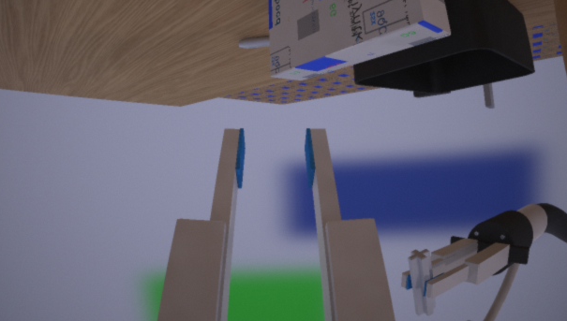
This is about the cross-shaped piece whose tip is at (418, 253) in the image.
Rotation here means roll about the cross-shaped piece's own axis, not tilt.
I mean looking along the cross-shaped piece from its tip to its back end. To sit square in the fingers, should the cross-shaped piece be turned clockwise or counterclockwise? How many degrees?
counterclockwise, 18°
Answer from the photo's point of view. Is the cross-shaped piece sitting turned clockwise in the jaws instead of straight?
yes
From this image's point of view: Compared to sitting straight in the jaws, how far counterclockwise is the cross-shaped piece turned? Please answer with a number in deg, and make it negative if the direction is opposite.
-18
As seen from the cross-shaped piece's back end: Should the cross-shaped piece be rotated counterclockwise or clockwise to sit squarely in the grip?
clockwise
